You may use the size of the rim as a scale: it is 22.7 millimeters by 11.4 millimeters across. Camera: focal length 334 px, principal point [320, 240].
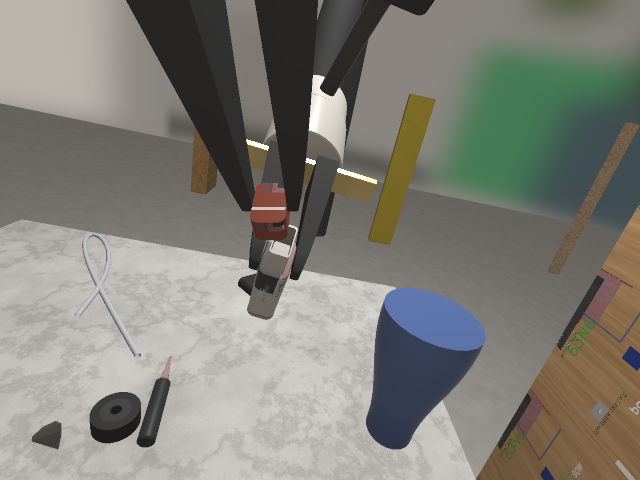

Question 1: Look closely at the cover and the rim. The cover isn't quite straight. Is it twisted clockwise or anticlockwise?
anticlockwise

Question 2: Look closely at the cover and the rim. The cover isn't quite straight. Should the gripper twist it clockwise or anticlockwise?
clockwise

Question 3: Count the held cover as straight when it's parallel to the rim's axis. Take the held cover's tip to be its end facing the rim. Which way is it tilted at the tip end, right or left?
right

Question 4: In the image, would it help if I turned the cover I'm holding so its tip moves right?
No

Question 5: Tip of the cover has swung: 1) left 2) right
2

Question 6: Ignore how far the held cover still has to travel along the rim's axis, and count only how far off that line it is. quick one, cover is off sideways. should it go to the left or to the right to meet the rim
to the right

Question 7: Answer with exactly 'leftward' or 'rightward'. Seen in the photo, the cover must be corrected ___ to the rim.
rightward

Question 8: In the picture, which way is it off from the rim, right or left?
left

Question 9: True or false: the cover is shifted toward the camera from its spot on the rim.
True
